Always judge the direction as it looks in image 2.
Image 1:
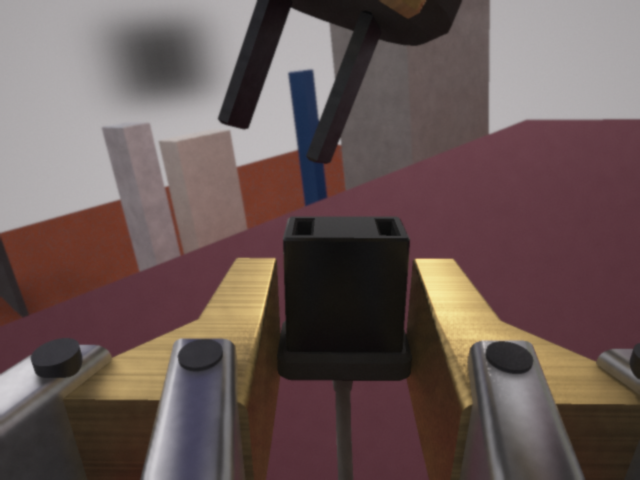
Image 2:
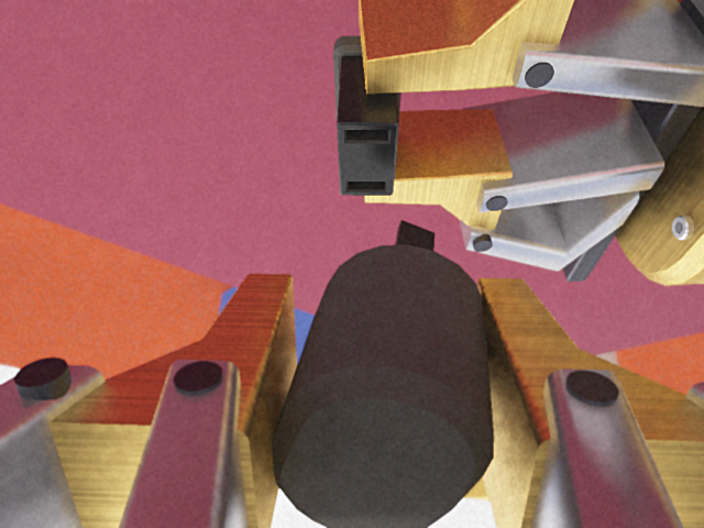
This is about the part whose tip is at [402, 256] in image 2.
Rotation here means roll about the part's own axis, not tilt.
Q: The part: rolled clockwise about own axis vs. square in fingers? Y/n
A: Yes

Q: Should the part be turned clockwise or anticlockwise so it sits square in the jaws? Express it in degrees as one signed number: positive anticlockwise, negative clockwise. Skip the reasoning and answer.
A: 19
